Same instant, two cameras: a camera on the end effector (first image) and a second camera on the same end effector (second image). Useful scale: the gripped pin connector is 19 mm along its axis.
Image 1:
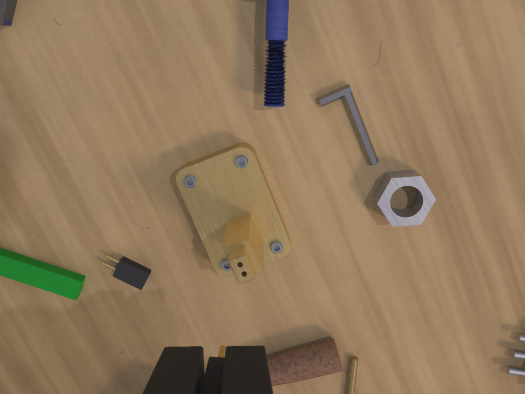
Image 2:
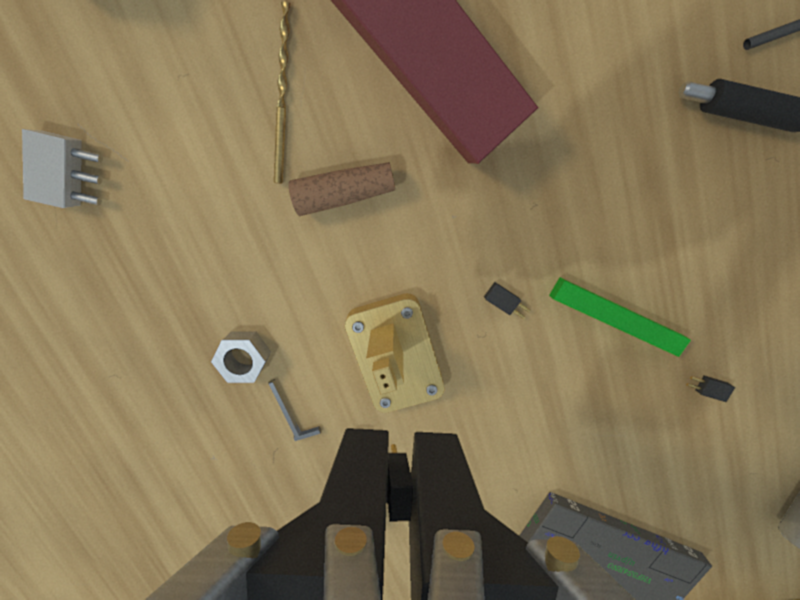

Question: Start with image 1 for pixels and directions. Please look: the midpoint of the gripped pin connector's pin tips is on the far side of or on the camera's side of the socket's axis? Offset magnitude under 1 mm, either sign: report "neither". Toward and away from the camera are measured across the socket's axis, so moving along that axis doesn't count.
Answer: far side
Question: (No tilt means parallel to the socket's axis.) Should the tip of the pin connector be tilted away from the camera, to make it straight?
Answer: Yes
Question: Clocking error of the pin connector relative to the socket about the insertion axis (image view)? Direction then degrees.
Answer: CW 20 deg
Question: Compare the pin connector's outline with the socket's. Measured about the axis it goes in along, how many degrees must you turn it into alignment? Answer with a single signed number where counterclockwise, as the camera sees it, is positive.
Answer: +20 degrees
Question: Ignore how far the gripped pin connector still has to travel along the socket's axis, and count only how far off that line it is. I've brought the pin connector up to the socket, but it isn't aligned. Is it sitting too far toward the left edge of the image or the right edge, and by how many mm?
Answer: The left edge, 3 mm
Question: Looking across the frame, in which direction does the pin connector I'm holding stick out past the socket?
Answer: To the left.
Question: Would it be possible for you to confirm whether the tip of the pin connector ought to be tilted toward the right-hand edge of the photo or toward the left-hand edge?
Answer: It ought to be tilted toward the left-hand edge.
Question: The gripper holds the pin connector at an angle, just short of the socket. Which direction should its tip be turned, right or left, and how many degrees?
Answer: Left, 4 degrees
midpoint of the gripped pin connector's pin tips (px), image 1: x=223, y=352
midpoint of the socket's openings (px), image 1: x=241, y=269
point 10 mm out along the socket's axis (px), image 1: x=240, y=283
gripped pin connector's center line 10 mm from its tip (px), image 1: x=216, y=379
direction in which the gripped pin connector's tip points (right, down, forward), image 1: [0.09, -0.40, 0.91]
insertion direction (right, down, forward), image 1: [0.00, -0.28, 0.96]
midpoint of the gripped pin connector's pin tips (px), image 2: x=393, y=453
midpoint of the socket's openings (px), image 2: x=384, y=381
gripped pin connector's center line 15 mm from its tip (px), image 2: x=399, y=491
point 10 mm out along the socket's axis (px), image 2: x=383, y=396
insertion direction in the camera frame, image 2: [0.00, -0.30, 0.95]
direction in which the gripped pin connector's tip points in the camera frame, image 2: [-0.10, -0.19, 0.98]
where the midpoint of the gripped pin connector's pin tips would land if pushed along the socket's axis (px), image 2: x=394, y=371
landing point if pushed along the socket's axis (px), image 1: x=232, y=280
